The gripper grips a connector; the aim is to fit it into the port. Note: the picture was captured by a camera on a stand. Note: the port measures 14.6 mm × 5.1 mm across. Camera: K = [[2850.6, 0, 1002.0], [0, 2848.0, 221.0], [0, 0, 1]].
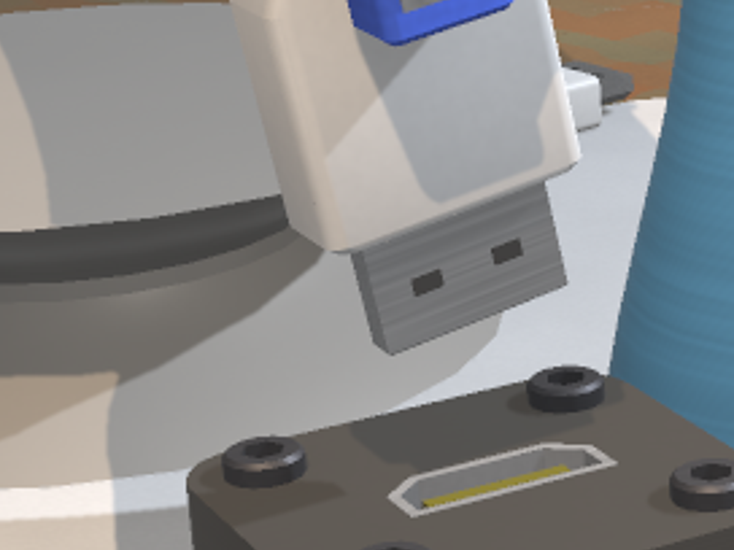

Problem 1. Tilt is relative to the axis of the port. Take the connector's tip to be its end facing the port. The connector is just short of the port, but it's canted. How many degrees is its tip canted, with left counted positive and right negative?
-9°
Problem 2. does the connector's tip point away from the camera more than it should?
yes
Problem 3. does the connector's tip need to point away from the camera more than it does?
no
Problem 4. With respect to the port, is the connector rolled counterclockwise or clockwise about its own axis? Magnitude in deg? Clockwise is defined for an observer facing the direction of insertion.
0 degrees
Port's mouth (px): (497, 475)
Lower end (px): (467, 312)
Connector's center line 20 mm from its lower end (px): (402, 50)
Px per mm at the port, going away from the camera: 5.4
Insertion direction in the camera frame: [0.01, 0.95, 0.31]
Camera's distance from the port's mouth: 21.0 cm
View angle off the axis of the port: 67 degrees
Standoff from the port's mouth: 12.8 mm
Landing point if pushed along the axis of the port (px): (478, 479)
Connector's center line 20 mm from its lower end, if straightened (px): (448, 38)
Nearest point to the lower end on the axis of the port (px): (485, 309)
